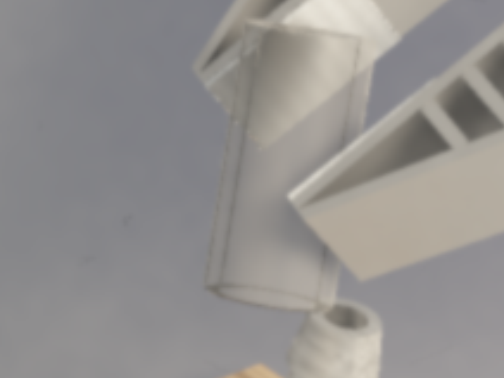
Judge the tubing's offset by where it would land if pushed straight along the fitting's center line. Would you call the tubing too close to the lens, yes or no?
Yes
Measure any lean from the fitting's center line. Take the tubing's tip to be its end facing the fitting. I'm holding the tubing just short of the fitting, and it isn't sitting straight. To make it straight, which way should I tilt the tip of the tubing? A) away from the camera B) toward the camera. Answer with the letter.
A
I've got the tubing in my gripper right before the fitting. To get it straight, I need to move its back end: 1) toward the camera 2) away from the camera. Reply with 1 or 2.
1
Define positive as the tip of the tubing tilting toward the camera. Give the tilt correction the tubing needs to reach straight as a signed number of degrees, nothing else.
-20
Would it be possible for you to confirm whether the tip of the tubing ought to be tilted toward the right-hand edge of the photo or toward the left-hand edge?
It ought to be tilted toward the left-hand edge.
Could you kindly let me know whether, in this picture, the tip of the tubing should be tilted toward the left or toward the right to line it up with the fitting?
The tip should be tilted toward the left.
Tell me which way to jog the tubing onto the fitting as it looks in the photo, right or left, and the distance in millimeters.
Right, 9 millimeters
